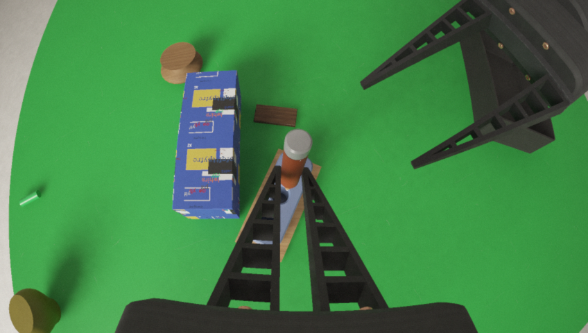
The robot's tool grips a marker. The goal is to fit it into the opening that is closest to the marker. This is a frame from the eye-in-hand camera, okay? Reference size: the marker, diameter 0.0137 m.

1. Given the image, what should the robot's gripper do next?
Shift the marker 6 mm left and 4 mm down in the image. Then push it straight in.
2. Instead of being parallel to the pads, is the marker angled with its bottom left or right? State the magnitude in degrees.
0°
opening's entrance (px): [280, 194]
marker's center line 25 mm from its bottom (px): [288, 181]
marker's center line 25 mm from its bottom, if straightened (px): [288, 181]
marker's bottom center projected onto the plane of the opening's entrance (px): [286, 190]
